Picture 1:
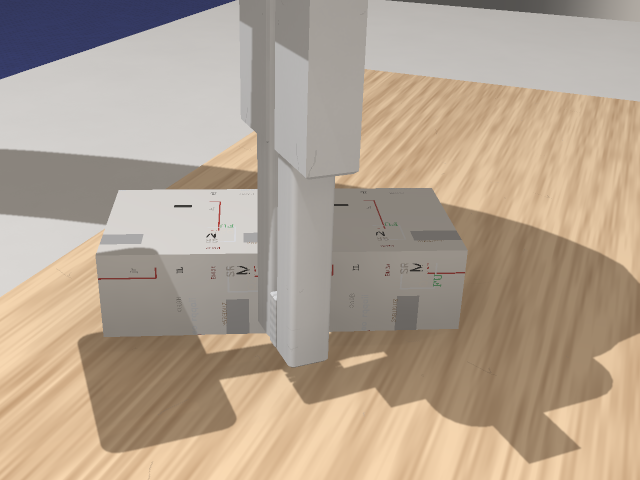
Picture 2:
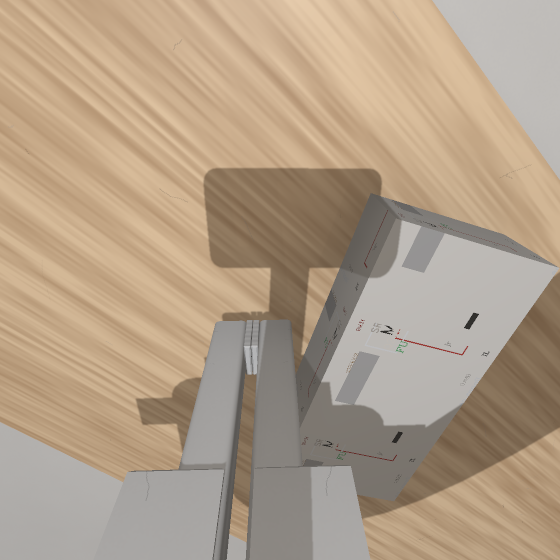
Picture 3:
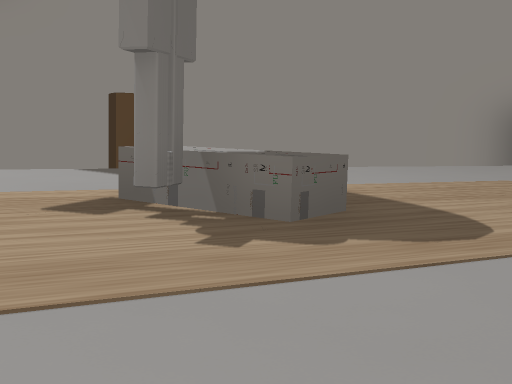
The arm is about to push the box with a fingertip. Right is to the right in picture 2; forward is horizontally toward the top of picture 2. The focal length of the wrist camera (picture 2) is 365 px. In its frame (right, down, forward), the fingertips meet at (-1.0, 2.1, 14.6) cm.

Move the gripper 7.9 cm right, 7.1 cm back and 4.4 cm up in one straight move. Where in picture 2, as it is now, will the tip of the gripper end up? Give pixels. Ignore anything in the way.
(460, 551)

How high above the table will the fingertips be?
5.9 cm

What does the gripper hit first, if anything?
The box

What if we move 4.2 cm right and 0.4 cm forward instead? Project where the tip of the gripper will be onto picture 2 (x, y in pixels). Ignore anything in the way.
(359, 322)

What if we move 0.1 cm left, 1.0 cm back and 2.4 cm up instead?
(248, 396)
